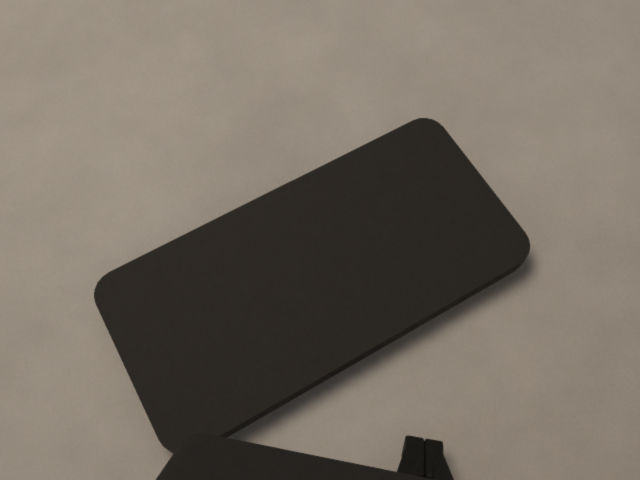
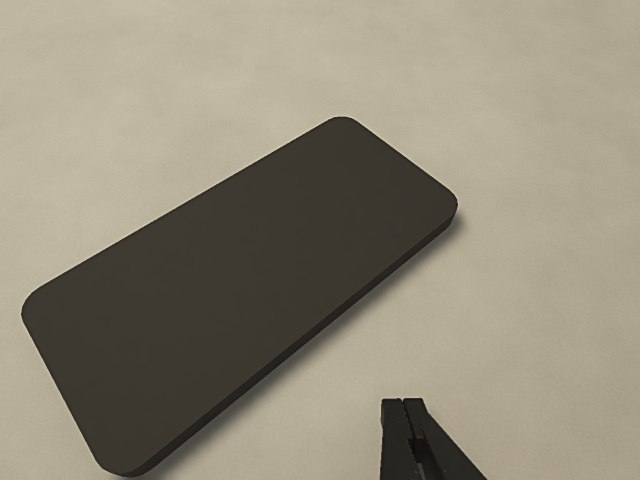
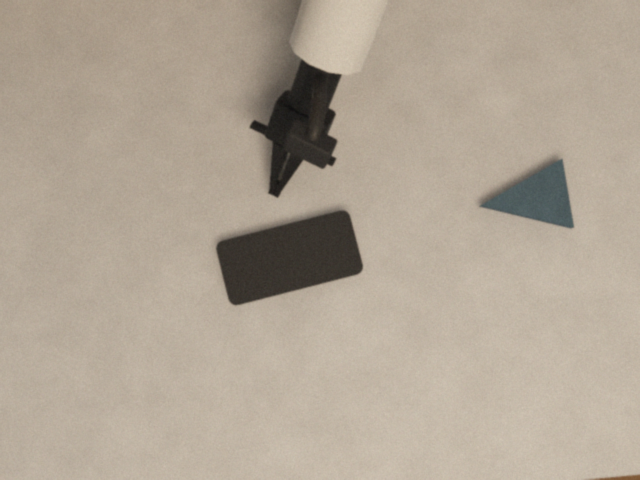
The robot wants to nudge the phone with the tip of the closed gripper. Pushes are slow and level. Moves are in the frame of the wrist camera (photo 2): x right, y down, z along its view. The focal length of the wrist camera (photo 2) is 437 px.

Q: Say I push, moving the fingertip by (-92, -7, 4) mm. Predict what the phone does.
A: It slides, and turns clockwise by about 20° (seen from above).
